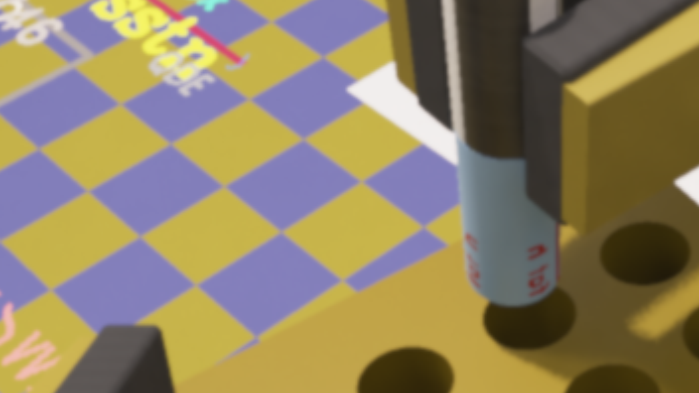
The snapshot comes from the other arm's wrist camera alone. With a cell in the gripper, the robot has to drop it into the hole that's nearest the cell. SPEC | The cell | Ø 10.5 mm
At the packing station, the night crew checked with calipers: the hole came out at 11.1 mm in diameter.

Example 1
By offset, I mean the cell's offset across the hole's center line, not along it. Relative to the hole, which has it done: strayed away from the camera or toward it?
toward
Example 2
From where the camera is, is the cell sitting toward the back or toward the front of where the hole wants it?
front
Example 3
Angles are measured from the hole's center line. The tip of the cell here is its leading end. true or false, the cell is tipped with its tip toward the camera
false
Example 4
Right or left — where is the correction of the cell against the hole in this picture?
Right
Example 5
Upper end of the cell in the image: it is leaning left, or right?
right
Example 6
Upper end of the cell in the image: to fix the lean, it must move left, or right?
left
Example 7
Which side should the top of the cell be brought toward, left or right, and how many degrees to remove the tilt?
Left, 5°
